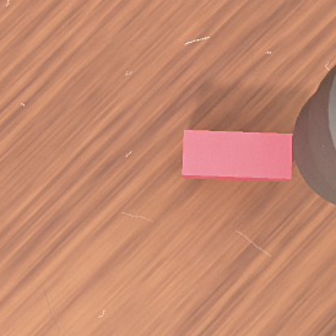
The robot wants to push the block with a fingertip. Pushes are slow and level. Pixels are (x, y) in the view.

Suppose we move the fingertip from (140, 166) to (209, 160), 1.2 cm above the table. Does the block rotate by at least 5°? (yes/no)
no
